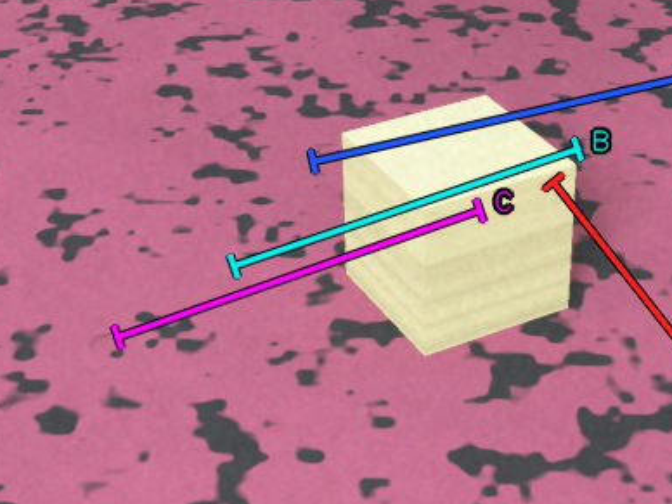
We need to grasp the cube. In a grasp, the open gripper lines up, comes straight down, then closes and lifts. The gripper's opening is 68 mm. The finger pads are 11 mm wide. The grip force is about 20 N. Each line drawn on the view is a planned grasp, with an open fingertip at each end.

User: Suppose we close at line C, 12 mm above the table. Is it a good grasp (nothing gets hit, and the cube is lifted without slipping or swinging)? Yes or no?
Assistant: No
